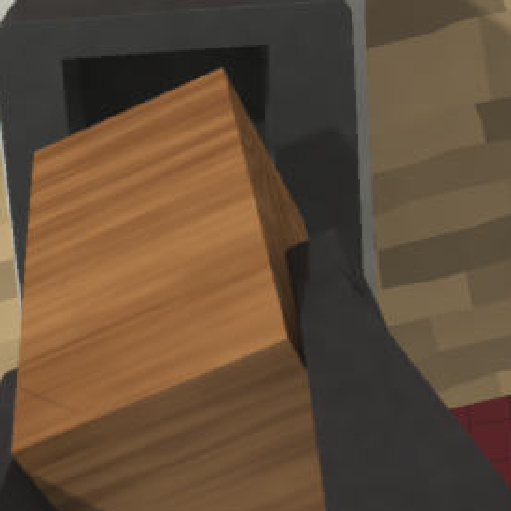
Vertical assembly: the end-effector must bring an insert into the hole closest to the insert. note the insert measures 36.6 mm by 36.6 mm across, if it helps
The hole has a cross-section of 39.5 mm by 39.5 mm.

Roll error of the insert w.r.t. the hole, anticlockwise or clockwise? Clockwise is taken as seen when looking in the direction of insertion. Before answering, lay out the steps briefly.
Across its tip, its midline runs from (81, 225) to (264, 146)
Matched to the hole, that would run from (70, 197) to (272, 175)
So it's rolled about 21° anticlockwise
So: Anticlockwise
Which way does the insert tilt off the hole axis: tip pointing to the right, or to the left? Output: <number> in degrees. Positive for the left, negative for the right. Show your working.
Tip at (172, 186)
50 mm back along its center line: (199, 404)
If it were straight, that would be at (168, 335)
The difference has a component of 34.1 px to the right
At about 7.36 px/mm, that's 34.1 / 7.36 = 4.6 mm
Its rear end leans asin(4.6 / 50) = 5° that way, so its tip points to the left
So: +5
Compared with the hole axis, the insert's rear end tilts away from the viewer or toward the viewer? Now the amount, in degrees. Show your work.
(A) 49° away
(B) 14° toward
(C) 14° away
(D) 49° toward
If it were straight, the insert would be seen about 23° from end-on
It's seen about 37° from end-on
Its rear end leans 37 - 23 = 14° away from the viewer, so its tip points toward the viewer
So: C
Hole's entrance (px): (172, 149)
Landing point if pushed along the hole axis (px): (172, 156)
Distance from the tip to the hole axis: 1.3 mm
